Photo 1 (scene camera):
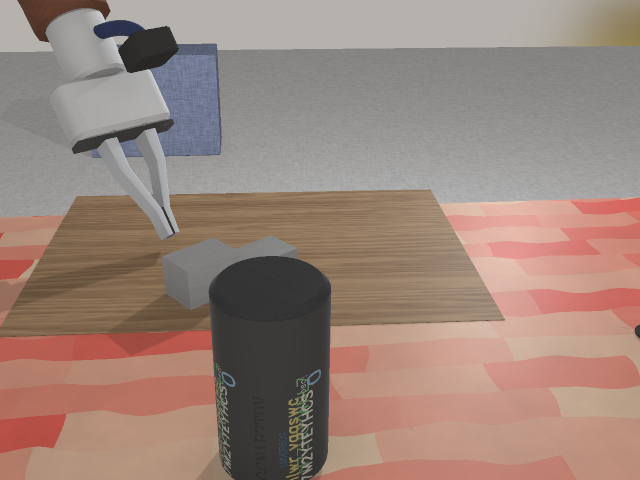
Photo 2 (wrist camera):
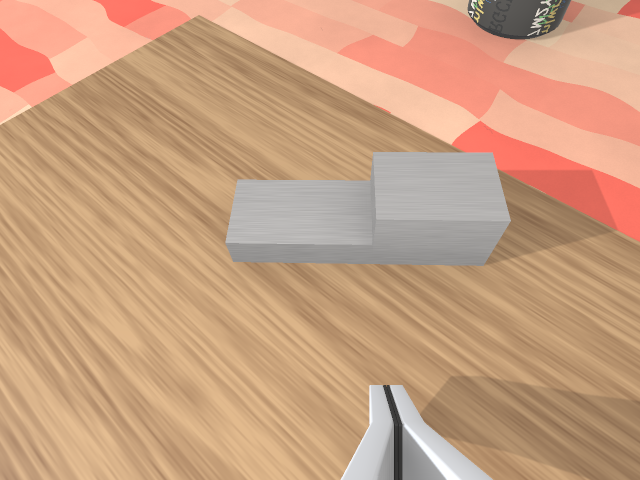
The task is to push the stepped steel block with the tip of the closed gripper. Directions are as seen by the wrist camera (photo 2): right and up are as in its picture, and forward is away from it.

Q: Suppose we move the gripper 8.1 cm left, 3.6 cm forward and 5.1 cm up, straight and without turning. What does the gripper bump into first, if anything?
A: Nothing
